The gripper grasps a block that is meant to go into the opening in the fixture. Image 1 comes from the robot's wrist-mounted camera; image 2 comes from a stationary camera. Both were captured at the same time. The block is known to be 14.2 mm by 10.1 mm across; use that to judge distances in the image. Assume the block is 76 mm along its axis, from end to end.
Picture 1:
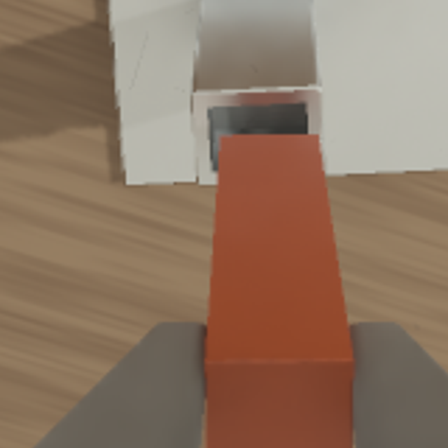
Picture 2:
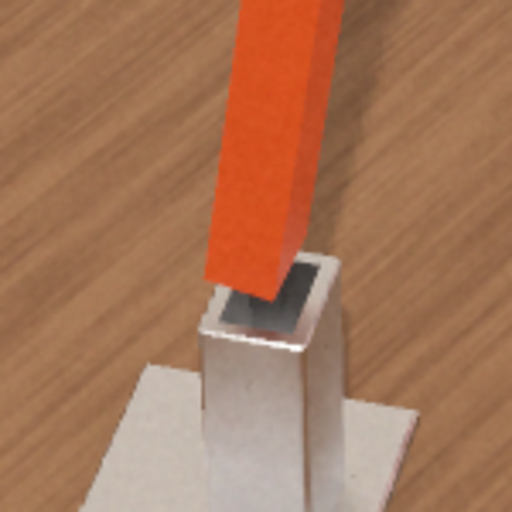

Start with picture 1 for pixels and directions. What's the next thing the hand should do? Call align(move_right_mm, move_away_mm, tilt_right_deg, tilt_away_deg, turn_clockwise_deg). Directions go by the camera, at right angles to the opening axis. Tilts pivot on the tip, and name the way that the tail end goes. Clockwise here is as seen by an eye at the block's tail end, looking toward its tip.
align(-1.5, -1.4, 0, 8, -3)
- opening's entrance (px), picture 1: (258, 137)
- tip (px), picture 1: (269, 168)
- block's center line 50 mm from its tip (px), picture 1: (275, 304)
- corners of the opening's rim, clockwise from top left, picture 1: (207, 107), (306, 102), (309, 167), (211, 172)
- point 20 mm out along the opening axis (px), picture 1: (258, 199)
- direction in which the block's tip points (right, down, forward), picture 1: [-0.02, -0.18, 0.98]
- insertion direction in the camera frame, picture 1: [-0.01, -0.32, 0.95]
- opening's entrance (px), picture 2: (269, 293)
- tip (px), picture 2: (255, 258)
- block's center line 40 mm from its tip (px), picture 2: (287, 37)
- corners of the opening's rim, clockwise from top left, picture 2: (247, 252), (321, 265), (292, 334), (217, 321)
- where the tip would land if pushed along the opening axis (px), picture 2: (256, 298)
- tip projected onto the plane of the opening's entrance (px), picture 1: (269, 146)
